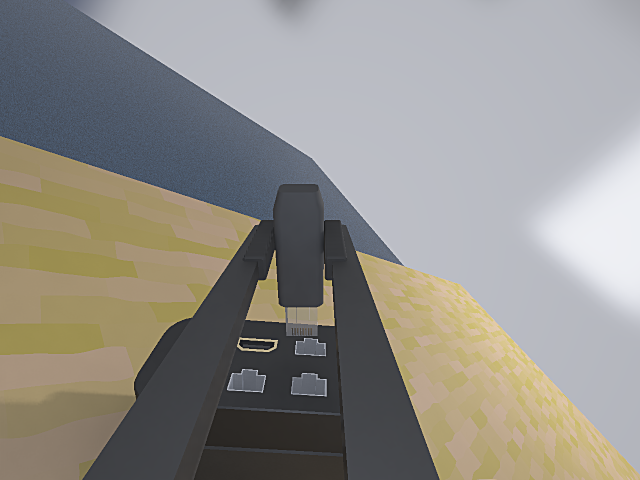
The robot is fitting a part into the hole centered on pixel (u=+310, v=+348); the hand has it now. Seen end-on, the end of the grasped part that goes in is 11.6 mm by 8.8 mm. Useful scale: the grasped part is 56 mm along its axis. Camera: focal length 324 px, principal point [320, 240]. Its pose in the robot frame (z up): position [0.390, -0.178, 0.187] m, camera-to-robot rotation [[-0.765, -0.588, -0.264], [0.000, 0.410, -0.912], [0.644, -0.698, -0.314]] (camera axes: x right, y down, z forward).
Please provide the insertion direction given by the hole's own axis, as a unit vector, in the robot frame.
[-0.58, 0.00, -0.82]

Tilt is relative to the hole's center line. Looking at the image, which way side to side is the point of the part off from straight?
Right

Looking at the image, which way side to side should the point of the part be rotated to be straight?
Left

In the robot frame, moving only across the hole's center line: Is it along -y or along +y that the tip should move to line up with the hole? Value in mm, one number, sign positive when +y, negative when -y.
-5.5

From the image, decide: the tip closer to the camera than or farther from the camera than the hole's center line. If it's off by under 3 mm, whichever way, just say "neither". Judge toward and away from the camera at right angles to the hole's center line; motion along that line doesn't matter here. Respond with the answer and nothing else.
closer

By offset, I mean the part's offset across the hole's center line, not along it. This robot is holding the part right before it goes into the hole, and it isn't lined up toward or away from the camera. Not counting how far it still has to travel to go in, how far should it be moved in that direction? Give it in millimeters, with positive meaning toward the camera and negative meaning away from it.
-5.6 mm
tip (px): [302, 330]
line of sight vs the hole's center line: 47°
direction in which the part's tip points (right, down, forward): [0.00, 0.91, 0.41]
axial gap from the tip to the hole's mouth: 13.6 mm
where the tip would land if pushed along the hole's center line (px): [300, 357]
